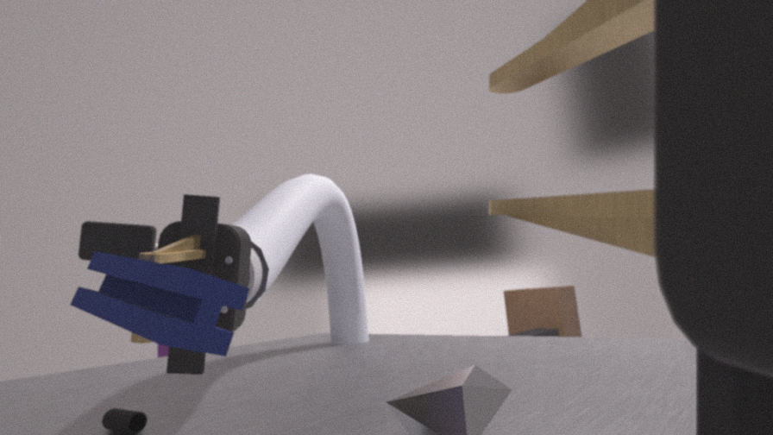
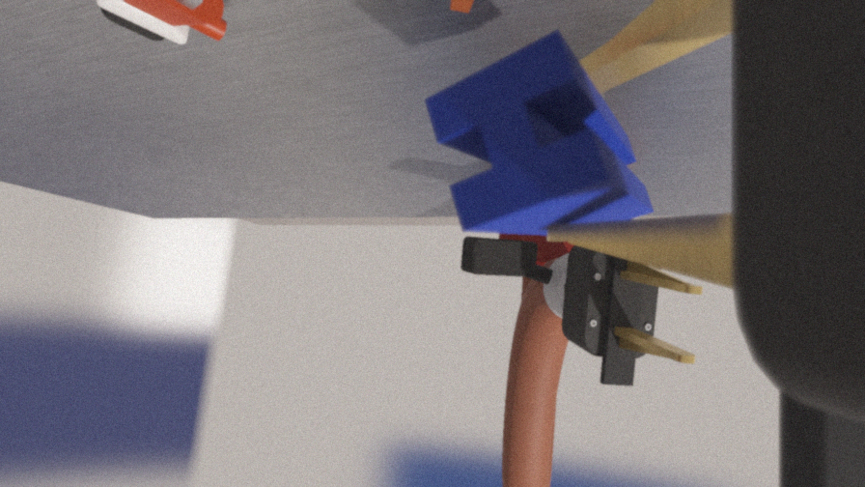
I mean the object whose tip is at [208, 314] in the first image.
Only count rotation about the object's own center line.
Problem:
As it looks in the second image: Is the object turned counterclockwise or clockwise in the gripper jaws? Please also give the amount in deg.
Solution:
17.4° counterclockwise
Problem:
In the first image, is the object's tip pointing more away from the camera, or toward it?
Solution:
toward
